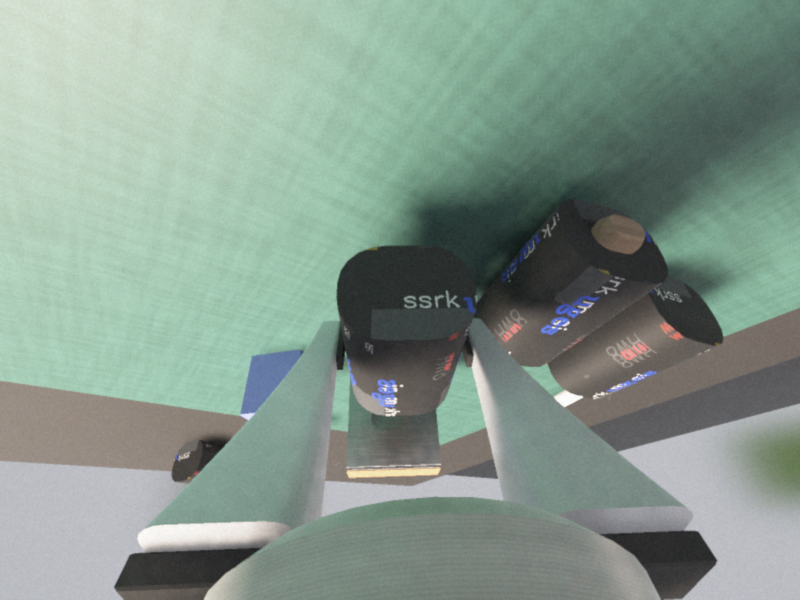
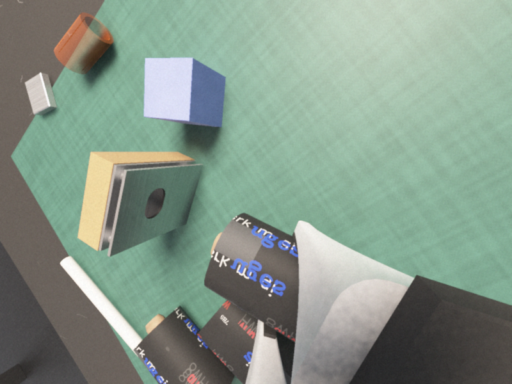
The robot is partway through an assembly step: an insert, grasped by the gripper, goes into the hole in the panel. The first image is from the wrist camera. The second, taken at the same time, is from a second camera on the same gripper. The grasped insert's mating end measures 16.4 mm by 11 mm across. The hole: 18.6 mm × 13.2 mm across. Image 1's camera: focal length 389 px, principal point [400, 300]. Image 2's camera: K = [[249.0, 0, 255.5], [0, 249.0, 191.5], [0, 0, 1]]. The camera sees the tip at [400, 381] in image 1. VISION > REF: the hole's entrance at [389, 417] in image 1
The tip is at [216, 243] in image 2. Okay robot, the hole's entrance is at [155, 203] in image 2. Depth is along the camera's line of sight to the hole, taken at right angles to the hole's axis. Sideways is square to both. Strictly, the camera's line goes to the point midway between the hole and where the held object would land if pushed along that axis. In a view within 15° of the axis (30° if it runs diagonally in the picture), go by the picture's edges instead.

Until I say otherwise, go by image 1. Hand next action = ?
Shift the insert 4.4 mm left and 2.3 mm closer to the camera. Then push it straight in.
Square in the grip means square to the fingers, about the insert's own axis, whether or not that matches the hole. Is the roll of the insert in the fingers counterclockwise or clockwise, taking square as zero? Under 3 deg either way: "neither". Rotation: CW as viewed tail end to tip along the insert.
neither
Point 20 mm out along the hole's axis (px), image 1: [389, 403]
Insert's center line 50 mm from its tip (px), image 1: [404, 319]
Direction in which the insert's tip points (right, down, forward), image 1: [-0.03, 0.57, 0.82]
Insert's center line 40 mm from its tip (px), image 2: [287, 282]
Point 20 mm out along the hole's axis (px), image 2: [184, 219]
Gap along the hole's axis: 41.0 mm
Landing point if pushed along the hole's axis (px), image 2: [156, 210]
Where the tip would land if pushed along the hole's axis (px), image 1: [398, 413]
